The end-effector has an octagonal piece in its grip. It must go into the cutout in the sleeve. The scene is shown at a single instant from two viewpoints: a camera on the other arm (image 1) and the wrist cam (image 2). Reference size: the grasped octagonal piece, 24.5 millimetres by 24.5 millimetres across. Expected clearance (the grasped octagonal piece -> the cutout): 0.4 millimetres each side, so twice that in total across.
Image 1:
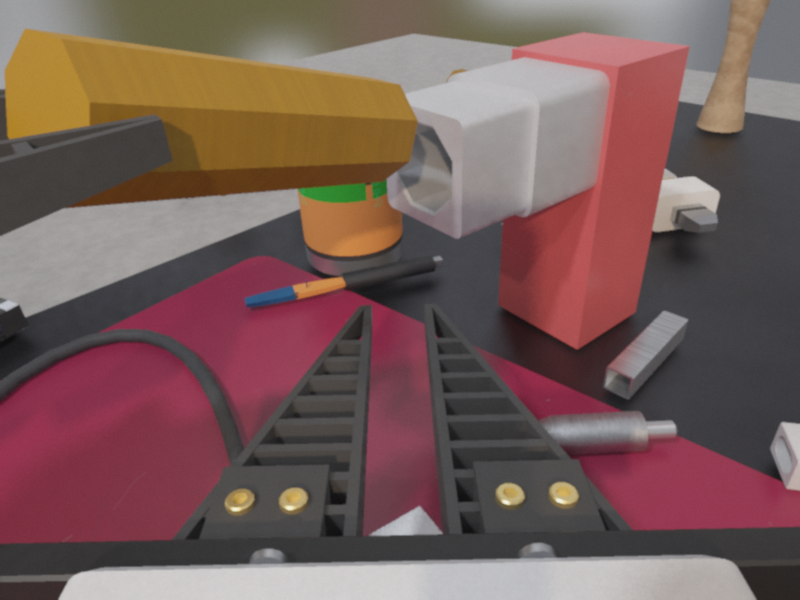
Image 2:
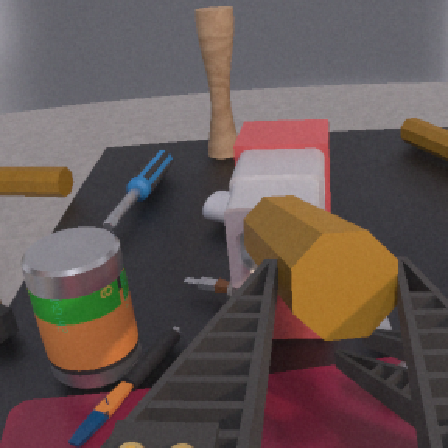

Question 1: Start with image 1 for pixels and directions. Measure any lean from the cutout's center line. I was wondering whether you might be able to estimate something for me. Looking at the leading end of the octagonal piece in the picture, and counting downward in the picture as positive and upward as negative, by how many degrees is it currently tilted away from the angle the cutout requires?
+9°
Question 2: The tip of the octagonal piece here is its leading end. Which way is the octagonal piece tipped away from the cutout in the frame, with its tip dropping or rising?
dropping
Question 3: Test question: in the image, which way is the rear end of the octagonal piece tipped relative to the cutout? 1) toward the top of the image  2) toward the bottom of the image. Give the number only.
1
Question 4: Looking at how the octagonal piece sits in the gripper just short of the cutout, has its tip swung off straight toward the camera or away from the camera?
Its tip has swung 21° away from the camera.
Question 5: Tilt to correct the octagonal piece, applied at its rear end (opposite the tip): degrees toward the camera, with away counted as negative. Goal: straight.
-21°
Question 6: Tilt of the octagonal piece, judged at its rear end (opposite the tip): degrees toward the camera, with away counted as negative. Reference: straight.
21°
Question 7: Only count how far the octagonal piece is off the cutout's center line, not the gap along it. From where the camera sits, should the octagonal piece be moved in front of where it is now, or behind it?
behind
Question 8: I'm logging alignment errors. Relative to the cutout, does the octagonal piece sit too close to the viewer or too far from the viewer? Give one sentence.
It sits too close to the viewer.
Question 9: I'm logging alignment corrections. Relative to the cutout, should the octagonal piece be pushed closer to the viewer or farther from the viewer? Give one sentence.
It should be pushed farther from the viewer.
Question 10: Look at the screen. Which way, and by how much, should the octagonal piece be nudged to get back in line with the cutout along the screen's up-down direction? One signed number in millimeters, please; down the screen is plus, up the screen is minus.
+13.3 mm
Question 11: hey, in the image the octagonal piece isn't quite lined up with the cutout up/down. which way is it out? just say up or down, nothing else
up
